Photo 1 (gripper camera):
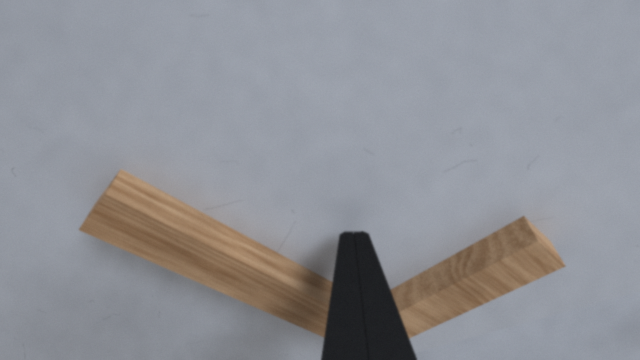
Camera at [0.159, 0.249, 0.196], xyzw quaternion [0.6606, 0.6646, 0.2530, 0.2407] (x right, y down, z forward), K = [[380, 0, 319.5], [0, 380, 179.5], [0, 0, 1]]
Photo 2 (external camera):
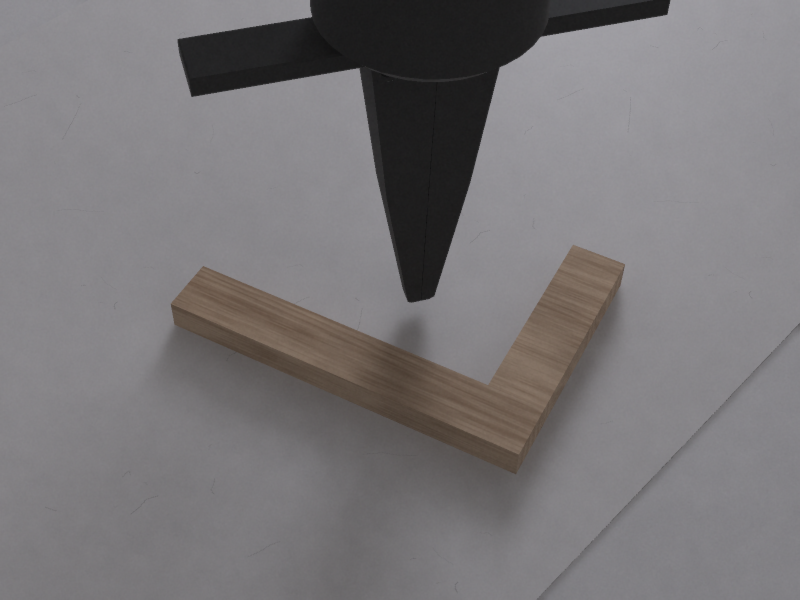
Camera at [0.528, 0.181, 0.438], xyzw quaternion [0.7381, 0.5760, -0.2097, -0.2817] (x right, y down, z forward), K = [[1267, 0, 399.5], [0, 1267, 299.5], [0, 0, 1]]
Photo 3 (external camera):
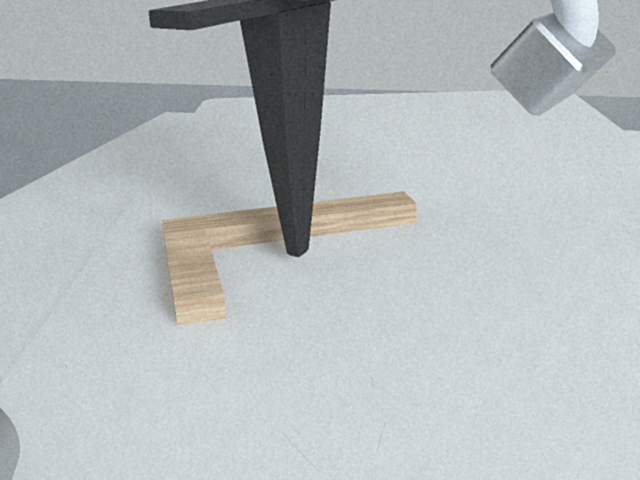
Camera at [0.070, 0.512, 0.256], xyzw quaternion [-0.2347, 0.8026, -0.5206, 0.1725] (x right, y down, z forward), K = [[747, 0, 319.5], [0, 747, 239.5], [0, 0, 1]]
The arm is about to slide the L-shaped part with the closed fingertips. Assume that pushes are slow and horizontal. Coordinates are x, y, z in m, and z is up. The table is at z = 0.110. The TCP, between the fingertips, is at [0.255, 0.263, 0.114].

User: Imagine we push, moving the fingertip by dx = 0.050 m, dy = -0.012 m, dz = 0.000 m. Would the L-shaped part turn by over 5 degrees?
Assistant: Yes

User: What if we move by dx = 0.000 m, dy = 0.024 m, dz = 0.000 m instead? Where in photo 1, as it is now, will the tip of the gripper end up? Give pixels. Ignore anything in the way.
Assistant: [427, 235]

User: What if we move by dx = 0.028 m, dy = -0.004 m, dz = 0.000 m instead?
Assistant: [337, 284]
